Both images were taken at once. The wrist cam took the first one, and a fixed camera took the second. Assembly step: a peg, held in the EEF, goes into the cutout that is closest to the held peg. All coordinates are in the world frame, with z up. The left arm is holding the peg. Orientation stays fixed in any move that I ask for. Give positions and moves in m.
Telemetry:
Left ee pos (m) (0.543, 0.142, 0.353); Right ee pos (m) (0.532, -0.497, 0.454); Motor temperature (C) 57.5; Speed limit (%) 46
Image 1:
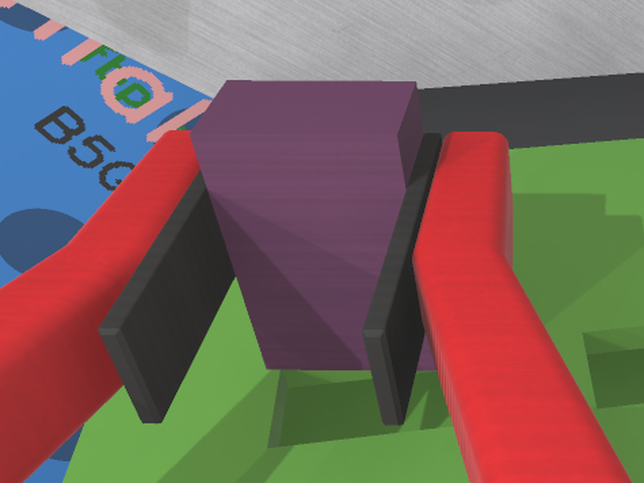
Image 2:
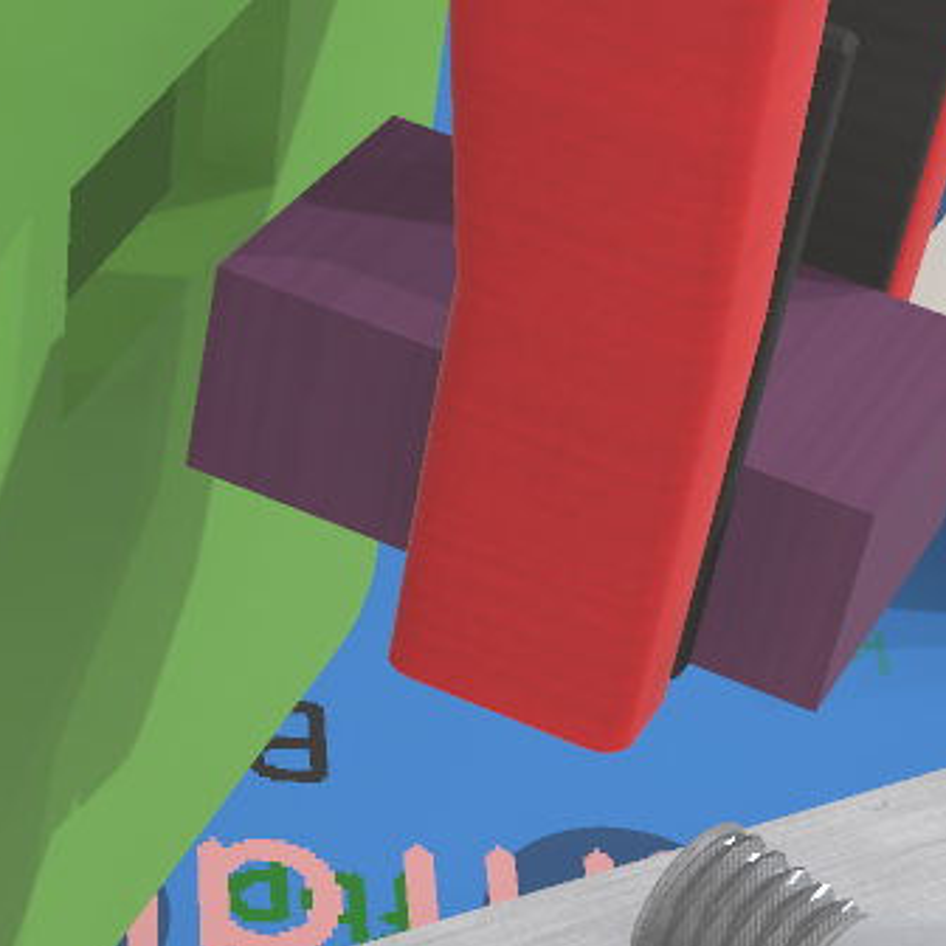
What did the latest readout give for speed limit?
46%
